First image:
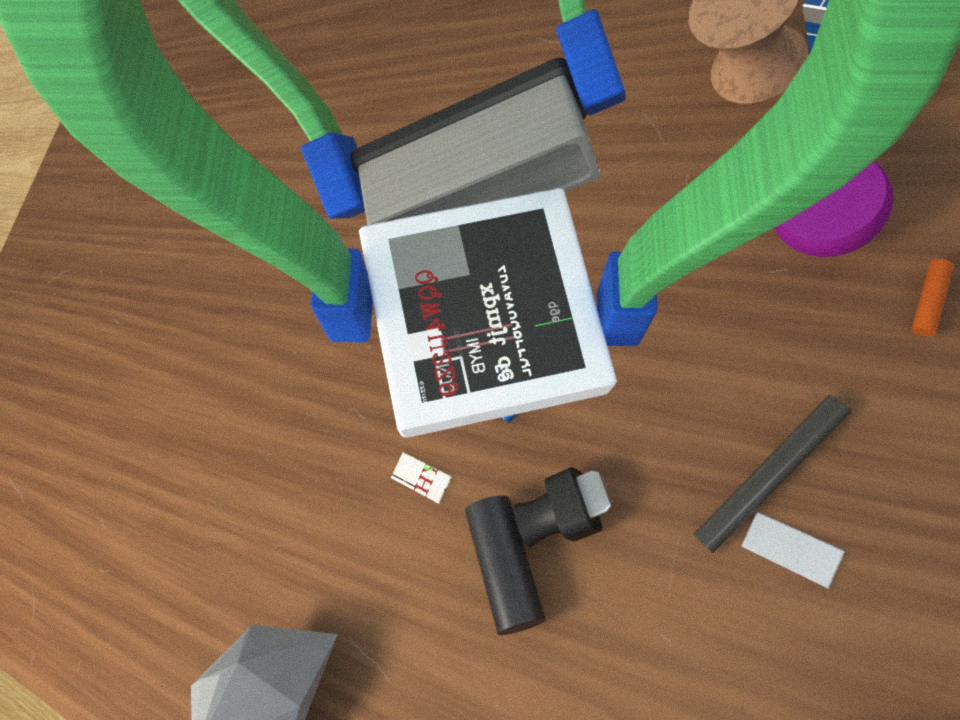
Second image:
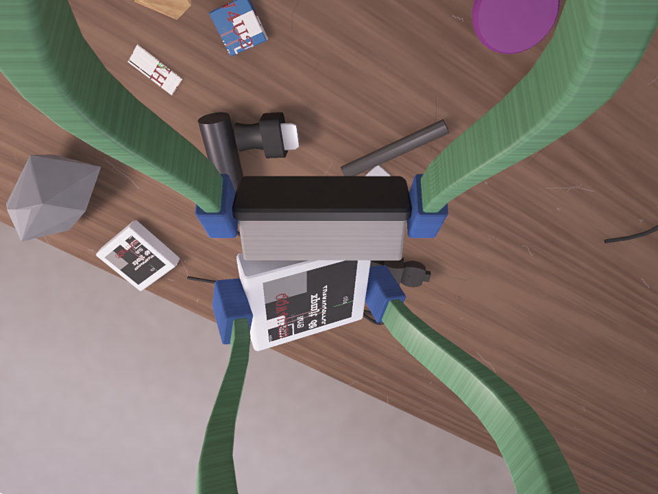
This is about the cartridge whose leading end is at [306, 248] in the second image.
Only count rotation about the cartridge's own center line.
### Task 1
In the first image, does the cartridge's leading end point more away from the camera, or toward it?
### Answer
away
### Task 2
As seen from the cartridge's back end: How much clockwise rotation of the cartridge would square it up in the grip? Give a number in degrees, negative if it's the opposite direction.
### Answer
-2
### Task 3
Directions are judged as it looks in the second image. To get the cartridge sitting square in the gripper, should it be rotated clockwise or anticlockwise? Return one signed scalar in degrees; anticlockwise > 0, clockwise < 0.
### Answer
-2
